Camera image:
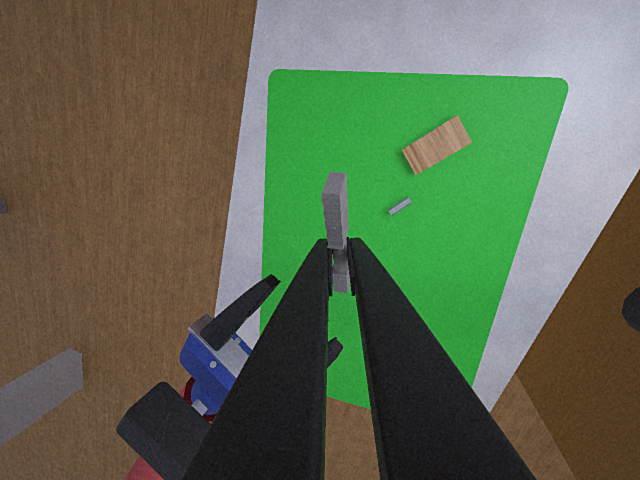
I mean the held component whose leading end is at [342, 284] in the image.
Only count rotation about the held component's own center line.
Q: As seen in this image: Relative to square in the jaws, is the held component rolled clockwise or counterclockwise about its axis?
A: clockwise

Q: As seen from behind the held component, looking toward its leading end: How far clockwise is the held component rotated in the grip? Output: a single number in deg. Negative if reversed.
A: +12

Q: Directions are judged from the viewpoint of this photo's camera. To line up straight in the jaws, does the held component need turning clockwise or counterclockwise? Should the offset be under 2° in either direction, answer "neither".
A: counterclockwise

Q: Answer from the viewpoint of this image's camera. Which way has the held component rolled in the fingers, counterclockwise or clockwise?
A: clockwise
